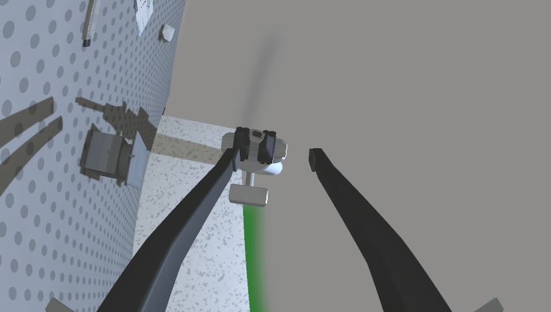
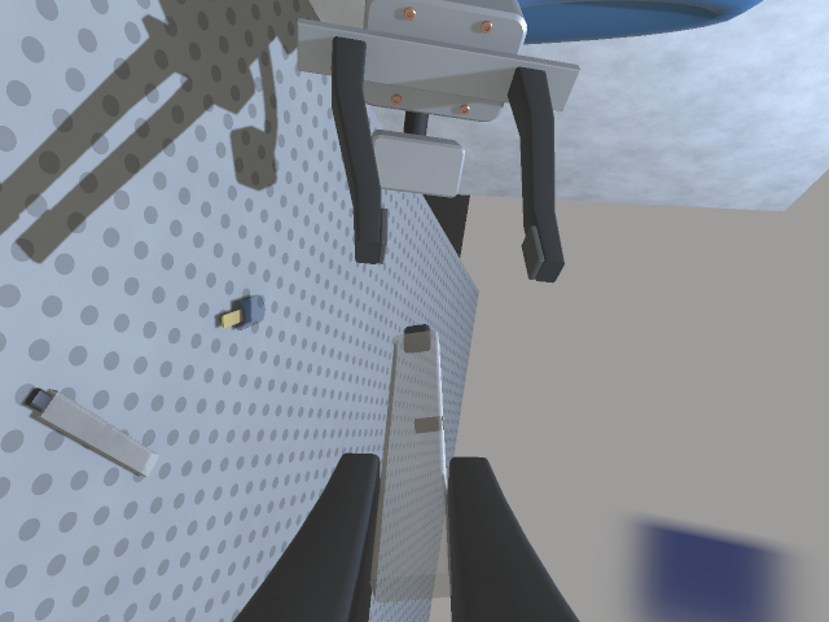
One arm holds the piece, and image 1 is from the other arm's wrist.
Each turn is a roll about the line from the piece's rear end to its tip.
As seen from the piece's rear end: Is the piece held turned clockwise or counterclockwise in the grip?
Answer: Counterclockwise

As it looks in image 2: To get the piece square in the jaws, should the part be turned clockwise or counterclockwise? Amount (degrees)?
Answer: Clockwise, 10°

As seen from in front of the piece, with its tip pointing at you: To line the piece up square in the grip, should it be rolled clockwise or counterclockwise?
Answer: Counterclockwise
